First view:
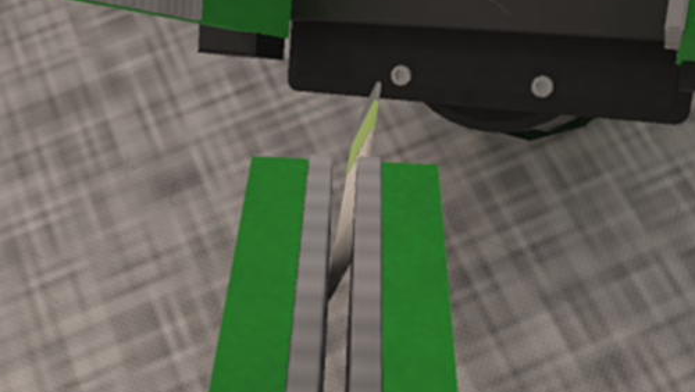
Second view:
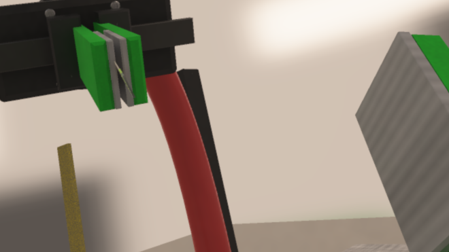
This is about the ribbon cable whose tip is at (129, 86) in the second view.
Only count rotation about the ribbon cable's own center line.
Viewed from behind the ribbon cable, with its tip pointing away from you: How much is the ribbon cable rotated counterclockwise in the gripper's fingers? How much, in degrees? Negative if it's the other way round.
-19
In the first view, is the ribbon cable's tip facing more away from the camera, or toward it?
Away
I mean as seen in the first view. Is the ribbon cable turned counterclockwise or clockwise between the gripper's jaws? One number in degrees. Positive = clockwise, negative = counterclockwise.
19
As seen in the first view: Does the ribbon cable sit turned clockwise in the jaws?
Yes
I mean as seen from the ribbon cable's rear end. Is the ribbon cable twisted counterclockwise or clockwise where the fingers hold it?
Clockwise
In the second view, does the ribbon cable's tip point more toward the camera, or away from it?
Toward
